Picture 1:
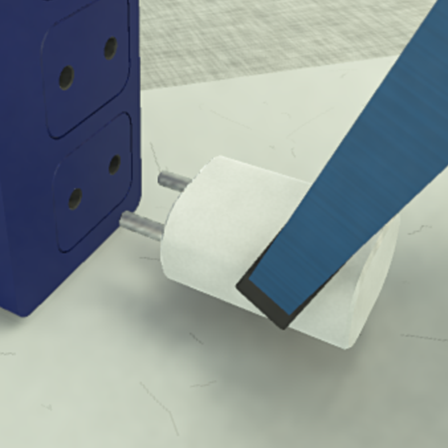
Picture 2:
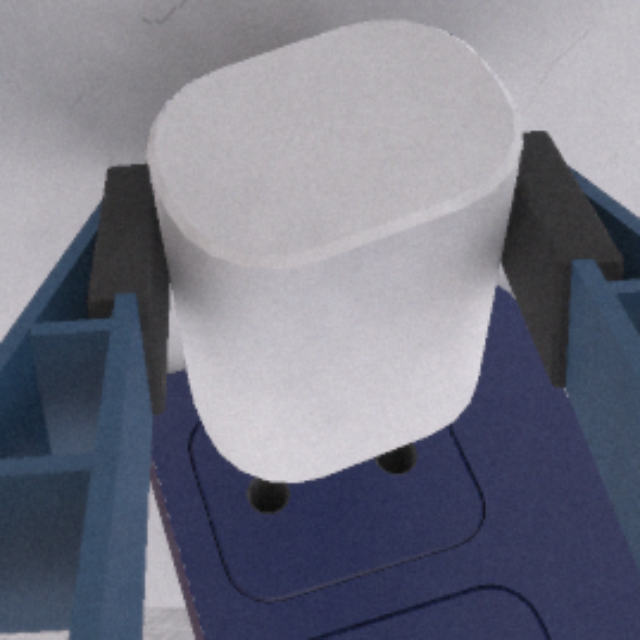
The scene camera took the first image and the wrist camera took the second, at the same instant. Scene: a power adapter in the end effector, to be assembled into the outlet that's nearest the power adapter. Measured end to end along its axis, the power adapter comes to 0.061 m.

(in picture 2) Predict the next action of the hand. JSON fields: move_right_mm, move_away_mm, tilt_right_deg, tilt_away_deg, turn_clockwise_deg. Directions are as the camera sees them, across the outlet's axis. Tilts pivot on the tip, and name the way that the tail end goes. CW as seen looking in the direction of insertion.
{"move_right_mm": -0.1, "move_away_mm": 0.2, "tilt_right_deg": 0, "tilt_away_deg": 0, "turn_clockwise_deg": 5}

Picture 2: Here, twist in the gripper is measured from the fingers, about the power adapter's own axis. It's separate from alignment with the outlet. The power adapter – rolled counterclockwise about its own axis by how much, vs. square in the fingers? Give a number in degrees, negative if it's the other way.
19

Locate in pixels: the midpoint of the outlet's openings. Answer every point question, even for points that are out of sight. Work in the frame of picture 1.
(95, 181)

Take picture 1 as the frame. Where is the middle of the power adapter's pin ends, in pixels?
(142, 197)

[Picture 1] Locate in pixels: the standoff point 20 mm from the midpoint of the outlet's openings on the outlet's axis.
(159, 203)

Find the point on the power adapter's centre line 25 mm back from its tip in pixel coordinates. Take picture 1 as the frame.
(228, 227)

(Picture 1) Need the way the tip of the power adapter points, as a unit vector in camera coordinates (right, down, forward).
[-0.84, -0.27, 0.48]

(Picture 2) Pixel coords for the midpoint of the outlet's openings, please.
(332, 474)

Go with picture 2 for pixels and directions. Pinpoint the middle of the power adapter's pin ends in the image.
(332, 427)

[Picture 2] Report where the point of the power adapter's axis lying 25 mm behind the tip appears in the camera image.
(331, 330)

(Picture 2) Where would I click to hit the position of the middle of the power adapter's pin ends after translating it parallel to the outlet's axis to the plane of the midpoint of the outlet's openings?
(332, 475)

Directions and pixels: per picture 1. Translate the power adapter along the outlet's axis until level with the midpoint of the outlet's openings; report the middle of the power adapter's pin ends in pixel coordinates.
(95, 180)
